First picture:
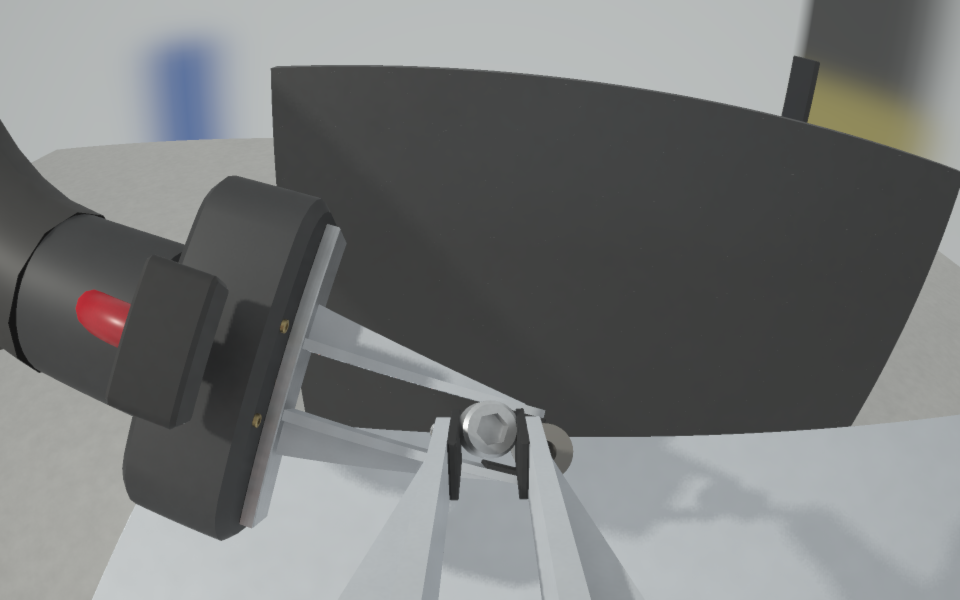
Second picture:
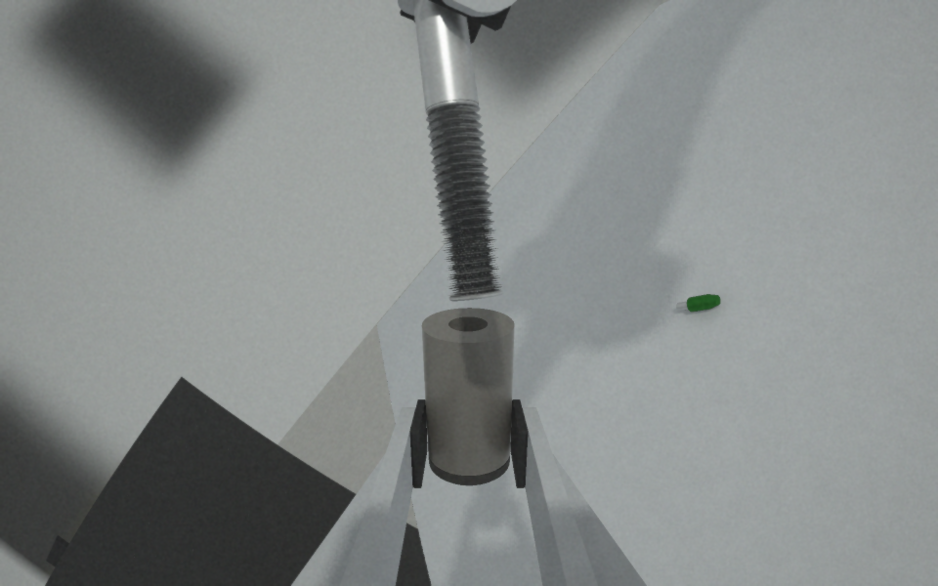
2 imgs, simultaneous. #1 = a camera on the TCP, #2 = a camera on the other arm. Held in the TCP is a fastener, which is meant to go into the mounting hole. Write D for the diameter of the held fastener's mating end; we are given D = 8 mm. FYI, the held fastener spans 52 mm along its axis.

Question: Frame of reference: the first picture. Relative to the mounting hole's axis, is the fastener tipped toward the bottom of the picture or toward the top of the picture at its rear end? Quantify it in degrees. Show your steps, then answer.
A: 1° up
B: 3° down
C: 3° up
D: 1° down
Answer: Leading end at (442, 432)
50 mm back along its center line: (489, 429)
If it were straight, that would be at (422, 439)
The difference has a component of 10.4 px toward the top of the picture
At about 4.67 px/mm, that's 10.4 / 4.67 = 2.2 mm
Its rear end leans asin(2.2 / 50) = 3° that way, so its leading end points toward the bottom of the picture
Final answer: C

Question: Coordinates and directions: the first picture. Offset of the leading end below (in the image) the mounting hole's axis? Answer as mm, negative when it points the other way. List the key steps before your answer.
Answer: Leading end at (442, 432), mounting hole at (544, 452)
Gap along the axis ≈ 17.7 mm
Pushed straight in, it lands at (446, 430)
Its miss has a component of 22.2 px toward the top of the picture
Scale that way ≈ 2.94 px/mm
Offset = 22.2 / 2.94 = 7.6 mm
Final answer: -7.6

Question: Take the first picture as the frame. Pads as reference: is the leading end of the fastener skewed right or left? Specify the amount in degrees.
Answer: left, 17°

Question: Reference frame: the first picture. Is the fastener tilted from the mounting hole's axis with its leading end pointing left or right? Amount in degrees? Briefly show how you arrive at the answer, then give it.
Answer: Leading end at (442, 432)
50 mm back along its center line: (489, 429)
If it were straight, that would be at (422, 439)
The difference has a component of 66.9 px right
At about 4.72 px/mm, that's 66.9 / 4.72 = 14.2 mm
Its rear end leans asin(14.2 / 50) = 16° that way, so its leading end points left
Final answer: left, 16°
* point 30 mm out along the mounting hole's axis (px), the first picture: (555, 459)
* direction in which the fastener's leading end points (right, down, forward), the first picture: [-0.27, 0.25, 0.93]
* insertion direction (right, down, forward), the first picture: [0.01, 0.22, 0.98]
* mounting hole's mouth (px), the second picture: (468, 323)
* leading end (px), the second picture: (476, 297)
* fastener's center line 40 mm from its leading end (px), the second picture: (442, 32)
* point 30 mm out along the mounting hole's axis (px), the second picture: (466, 182)
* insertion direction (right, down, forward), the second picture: [0.01, 0.95, 0.32]
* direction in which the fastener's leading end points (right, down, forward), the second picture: [0.13, 0.99, 0.06]
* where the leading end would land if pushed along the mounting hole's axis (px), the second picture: (476, 405)

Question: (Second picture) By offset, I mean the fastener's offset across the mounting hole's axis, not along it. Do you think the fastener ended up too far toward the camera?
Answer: Yes

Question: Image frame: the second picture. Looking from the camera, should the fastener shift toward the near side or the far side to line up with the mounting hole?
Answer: Far side

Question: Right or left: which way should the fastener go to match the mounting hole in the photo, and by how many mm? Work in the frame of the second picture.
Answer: Left, 1.4 mm
